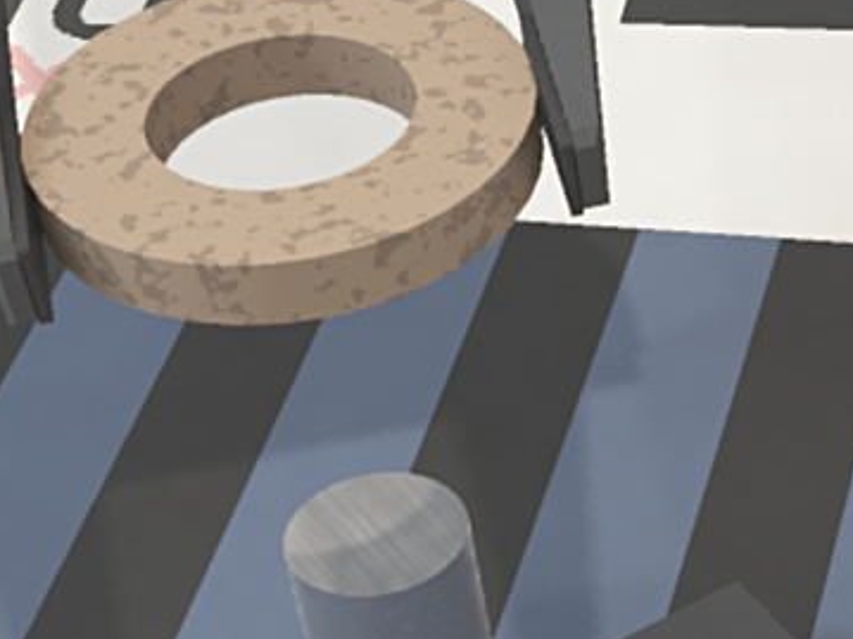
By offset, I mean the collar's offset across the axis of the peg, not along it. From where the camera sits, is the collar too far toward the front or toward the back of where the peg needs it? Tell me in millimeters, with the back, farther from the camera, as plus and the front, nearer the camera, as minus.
+2.0 mm
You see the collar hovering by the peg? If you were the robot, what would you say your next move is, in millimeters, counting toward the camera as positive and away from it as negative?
+2.0 mm
